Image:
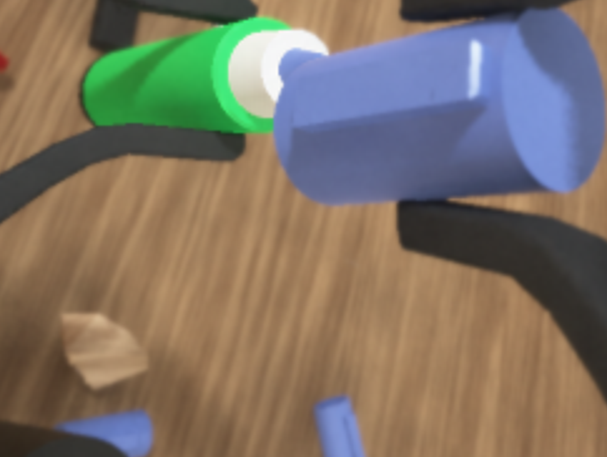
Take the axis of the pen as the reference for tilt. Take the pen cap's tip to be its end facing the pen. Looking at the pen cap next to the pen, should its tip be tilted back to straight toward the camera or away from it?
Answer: Its tip should be tilted back away from the camera.

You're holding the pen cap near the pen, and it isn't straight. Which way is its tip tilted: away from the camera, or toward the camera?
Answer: toward

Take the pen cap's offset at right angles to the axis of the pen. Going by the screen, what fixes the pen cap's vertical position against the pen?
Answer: Bring it higher

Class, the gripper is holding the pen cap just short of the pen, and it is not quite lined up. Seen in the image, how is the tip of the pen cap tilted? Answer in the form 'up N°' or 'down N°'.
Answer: down 4°

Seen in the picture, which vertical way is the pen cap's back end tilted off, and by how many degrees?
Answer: Up, 4°

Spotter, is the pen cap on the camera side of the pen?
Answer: Yes

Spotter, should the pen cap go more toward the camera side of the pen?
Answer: No
